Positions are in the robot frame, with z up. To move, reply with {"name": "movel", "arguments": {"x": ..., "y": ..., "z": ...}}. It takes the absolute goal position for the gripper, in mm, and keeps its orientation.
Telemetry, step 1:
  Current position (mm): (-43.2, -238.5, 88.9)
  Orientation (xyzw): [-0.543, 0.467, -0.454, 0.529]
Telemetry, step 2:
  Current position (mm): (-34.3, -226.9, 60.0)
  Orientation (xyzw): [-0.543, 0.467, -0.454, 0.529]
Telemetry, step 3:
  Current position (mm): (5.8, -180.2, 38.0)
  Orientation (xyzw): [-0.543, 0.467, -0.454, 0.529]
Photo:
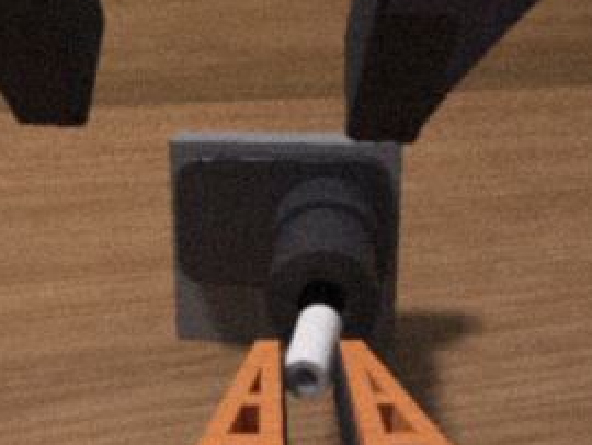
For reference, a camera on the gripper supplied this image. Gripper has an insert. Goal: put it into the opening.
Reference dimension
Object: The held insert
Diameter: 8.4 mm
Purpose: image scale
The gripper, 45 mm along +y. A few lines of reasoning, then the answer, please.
Now at (5.8, -180.2, 38.0)
Move by (0.0, 45.0, 0.0)
x: 5.8 + 0.0 = 5.8
y: -180.2 + 45.0 = -135.2
z: 38.0 + 0.0 = 38.0
Answer: {"name": "movel", "arguments": {"x": 5.8, "y": -135.2, "z": 38.0}}
